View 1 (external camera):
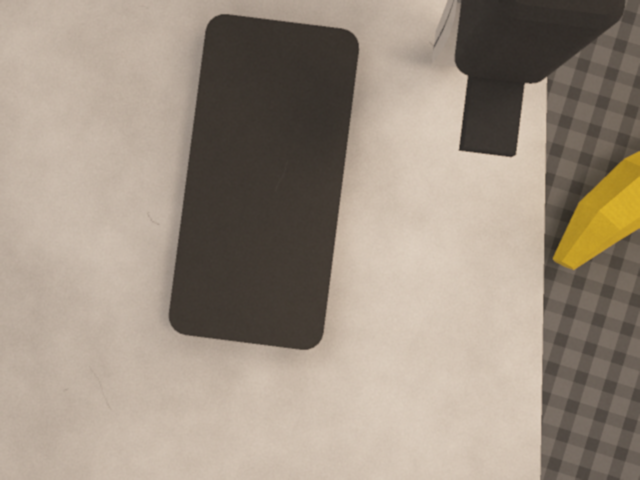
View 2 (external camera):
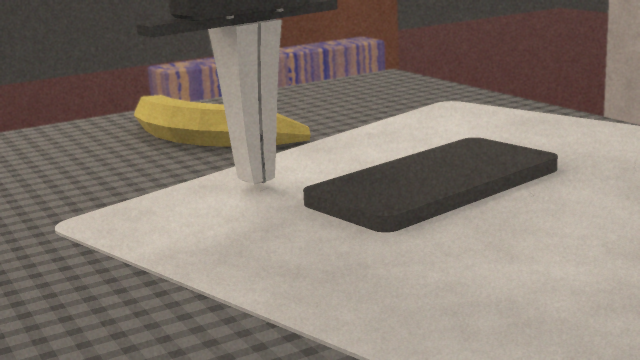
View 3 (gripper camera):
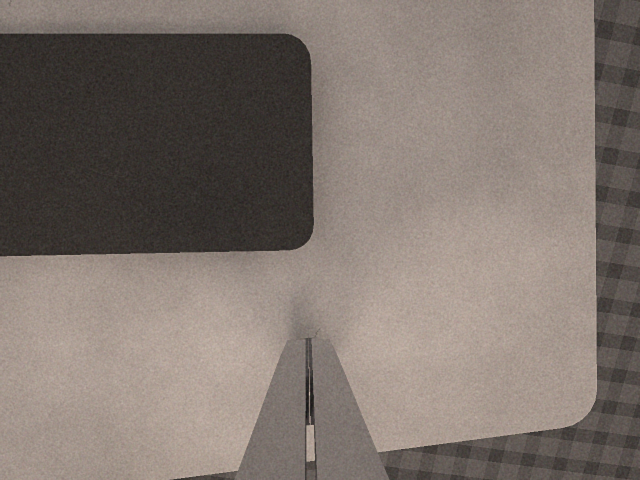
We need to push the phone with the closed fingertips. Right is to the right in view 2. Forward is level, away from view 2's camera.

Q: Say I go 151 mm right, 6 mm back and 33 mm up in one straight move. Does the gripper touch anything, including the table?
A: No.
